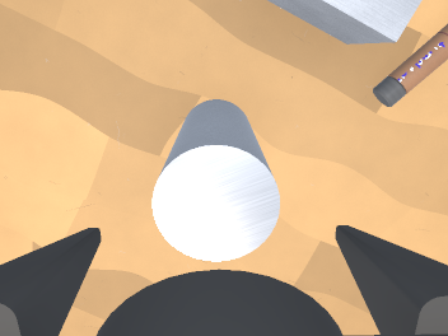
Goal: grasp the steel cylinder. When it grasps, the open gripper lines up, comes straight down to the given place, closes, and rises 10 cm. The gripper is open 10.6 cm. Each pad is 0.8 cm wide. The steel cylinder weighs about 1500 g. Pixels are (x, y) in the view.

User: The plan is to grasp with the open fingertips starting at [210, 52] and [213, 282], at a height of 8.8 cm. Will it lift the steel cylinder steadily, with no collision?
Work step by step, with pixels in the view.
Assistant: Way in: clear.
The fingers overlap it by 2.6 cm from their tips.
Width at the pads: 4.6 cm
Once gripped, the pads press on it head-on.
Weight: about 1500 g
Center of mass: [216, 159], 0.2 cm horizontally from the middle of where it's gripped
The pads can hold that.
Answer: Yes
